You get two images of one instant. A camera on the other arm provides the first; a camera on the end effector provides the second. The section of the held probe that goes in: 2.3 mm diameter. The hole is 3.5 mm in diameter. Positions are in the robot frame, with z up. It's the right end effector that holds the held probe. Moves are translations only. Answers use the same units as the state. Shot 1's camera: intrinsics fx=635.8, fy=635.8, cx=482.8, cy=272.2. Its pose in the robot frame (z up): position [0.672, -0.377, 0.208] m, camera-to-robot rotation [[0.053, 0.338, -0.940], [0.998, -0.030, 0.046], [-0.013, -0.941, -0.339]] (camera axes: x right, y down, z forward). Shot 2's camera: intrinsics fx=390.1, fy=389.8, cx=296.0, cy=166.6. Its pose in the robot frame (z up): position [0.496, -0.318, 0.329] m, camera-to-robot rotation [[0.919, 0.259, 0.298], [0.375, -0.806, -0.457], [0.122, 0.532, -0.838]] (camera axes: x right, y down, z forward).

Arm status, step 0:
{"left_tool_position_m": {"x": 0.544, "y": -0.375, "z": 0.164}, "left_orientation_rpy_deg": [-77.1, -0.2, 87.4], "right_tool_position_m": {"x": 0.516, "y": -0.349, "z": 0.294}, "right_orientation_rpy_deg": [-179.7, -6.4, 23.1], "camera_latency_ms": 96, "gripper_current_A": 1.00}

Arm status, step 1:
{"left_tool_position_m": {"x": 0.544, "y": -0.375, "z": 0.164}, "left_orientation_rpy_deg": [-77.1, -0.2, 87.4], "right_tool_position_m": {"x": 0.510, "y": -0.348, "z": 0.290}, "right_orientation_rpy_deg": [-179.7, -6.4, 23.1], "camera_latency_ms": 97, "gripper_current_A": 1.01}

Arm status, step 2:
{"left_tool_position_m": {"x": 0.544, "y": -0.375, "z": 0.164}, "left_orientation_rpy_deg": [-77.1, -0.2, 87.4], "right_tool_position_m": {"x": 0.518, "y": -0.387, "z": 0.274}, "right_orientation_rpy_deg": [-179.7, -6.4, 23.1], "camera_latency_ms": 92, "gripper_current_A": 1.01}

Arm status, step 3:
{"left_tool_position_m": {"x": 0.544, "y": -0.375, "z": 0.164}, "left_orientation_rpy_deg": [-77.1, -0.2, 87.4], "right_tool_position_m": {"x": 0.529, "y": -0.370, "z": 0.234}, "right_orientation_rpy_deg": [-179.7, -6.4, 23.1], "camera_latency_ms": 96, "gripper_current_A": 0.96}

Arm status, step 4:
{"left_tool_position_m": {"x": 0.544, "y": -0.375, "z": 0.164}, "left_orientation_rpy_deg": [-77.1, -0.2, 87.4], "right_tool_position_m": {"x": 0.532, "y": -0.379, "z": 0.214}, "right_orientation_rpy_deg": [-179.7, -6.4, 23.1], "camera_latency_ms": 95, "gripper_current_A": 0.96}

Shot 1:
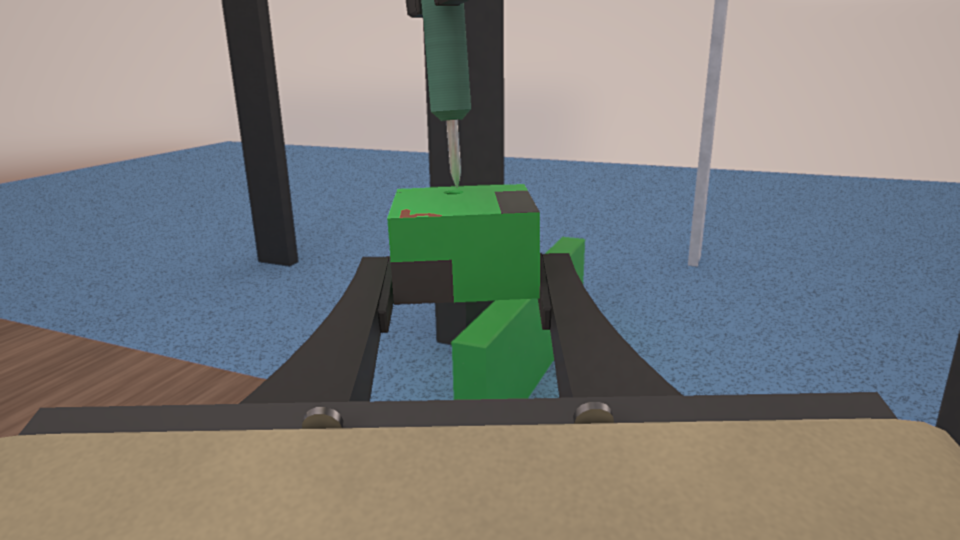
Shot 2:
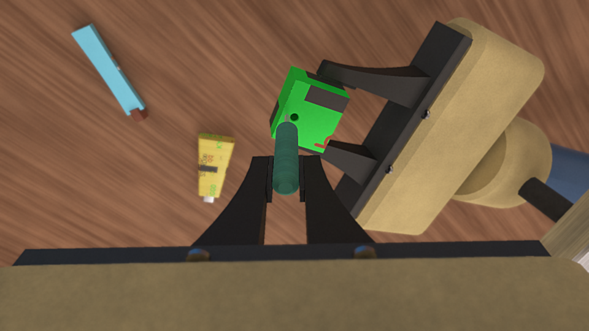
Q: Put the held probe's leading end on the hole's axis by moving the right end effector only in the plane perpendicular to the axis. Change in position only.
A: {"x": 0.004, "y": -0.001, "z": 0.000}
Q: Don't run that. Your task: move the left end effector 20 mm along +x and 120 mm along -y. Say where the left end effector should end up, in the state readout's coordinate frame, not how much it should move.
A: {"x": 0.564, "y": -0.495, "z": 0.164}
